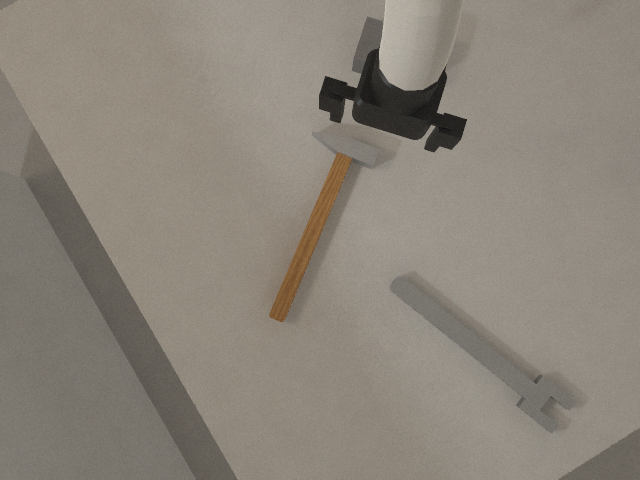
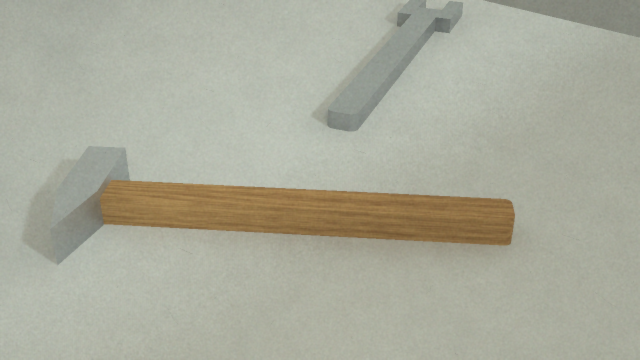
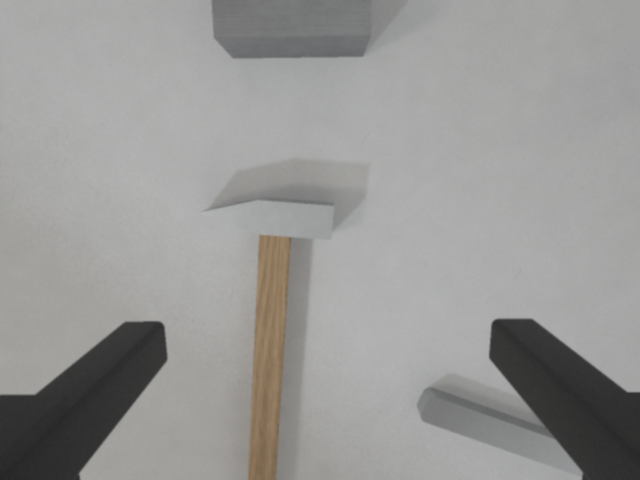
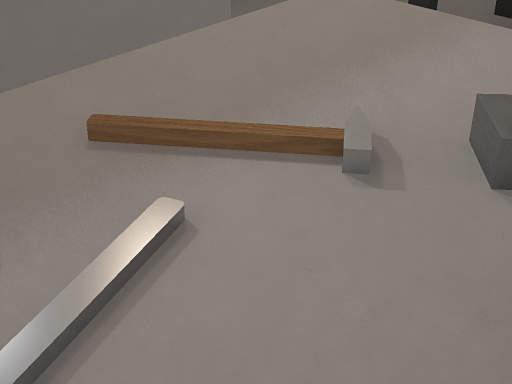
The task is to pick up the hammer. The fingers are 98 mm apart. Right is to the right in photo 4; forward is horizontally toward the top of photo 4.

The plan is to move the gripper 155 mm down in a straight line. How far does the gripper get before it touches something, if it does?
All the way
